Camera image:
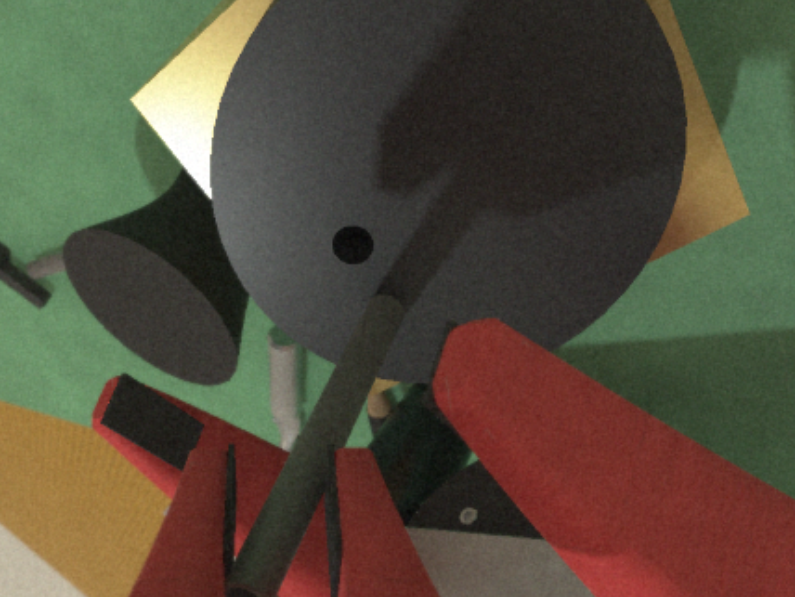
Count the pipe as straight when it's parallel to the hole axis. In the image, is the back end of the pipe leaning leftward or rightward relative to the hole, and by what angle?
Leftward, 11°
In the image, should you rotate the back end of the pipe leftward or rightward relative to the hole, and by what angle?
Rightward, 11°
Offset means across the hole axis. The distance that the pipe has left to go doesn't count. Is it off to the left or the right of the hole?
right
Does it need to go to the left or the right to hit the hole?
left
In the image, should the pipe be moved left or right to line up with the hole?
Left
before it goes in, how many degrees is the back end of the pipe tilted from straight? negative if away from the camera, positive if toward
-2°
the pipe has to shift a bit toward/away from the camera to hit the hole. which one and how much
toward, 12.7 mm
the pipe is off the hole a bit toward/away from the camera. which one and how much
away, 12.7 mm
